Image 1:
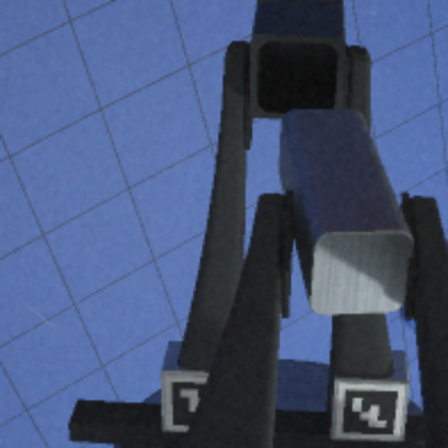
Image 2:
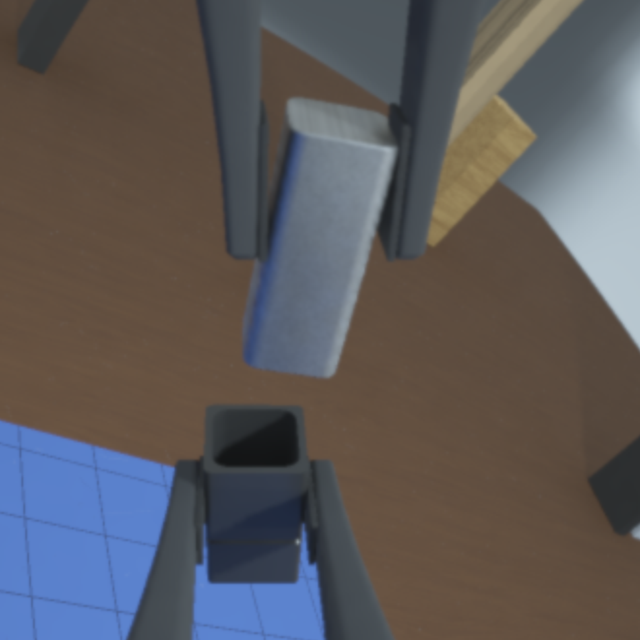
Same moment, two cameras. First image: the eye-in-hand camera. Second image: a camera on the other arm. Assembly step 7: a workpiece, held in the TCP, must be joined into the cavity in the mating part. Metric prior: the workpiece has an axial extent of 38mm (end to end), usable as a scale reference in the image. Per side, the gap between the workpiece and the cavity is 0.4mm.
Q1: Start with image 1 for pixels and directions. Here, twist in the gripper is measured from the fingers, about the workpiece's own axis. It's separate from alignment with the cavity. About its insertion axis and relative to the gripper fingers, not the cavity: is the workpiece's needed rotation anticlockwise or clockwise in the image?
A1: anticlockwise
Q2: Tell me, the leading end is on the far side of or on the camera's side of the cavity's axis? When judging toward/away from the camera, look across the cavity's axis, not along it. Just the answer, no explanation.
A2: Far side
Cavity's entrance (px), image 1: [296, 78]
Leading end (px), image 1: [320, 145]
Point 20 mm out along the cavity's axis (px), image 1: [294, 126]
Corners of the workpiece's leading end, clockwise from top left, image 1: [281, 109], [365, 108], [358, 180], [277, 182]
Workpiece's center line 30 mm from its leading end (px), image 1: [350, 241]
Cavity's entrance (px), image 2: [255, 437]
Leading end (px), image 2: [287, 346]
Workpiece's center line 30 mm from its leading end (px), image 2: [328, 176]
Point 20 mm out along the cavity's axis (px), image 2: [257, 345]
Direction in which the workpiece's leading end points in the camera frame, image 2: [-0.15, 0.68, 0.71]
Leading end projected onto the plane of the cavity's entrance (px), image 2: [282, 447]
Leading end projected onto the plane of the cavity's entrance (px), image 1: [321, 91]
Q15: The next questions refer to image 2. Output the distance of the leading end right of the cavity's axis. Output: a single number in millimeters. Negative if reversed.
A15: 5
